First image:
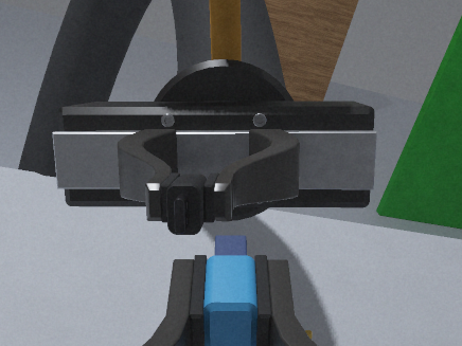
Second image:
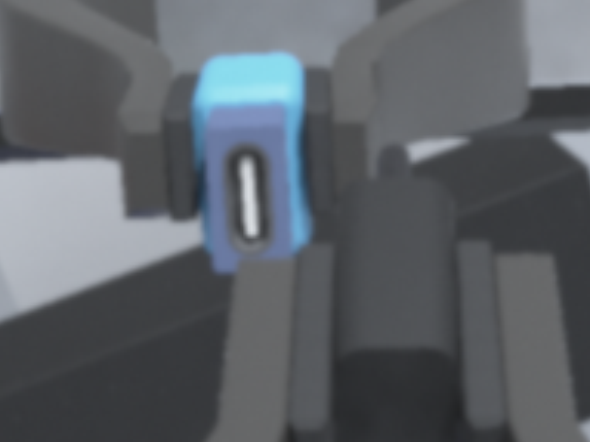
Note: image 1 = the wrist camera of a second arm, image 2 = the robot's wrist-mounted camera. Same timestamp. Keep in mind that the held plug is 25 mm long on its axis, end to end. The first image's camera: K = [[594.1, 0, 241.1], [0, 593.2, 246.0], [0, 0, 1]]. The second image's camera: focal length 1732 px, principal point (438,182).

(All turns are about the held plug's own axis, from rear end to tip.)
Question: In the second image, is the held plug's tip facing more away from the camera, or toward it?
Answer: away
